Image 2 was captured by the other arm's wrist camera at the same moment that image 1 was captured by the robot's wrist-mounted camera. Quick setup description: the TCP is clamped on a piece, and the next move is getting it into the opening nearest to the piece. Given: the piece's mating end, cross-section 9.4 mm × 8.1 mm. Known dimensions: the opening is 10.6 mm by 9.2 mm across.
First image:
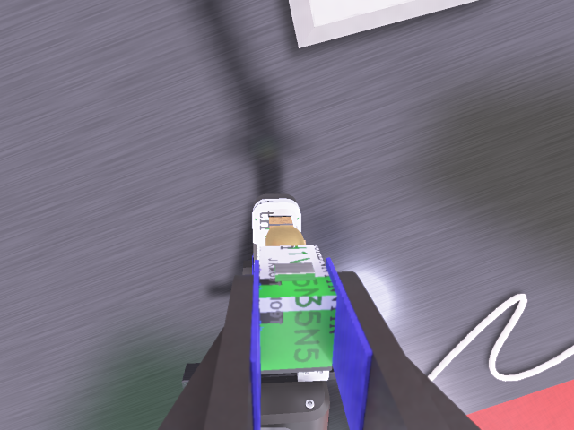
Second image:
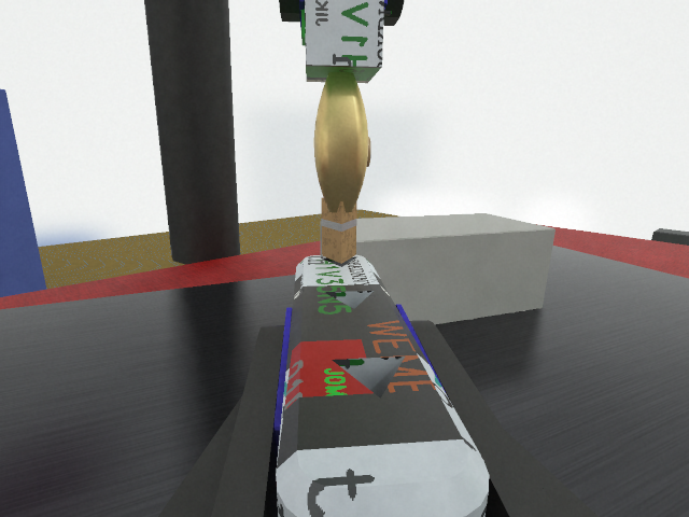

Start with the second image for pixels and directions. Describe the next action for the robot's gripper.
It's lined up and straight, so slide it straight in.

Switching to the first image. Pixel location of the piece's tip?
(280, 222)

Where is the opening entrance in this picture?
(279, 222)

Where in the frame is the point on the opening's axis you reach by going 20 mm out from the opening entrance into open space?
(282, 241)

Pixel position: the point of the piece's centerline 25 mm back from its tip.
(283, 248)

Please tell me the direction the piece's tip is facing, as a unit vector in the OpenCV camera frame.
[-0.08, -0.33, 0.94]

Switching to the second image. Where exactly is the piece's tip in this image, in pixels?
(339, 258)

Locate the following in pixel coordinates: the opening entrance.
(339, 260)

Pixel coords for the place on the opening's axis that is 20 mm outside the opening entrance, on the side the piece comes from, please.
(340, 184)

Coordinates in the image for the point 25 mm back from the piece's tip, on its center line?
(340, 161)

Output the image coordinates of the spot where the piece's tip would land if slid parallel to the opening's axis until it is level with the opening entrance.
(339, 260)

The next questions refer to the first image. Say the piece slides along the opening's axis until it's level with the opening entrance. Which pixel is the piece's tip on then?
(279, 222)

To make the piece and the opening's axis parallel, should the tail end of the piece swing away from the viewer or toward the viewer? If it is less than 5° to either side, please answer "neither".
neither
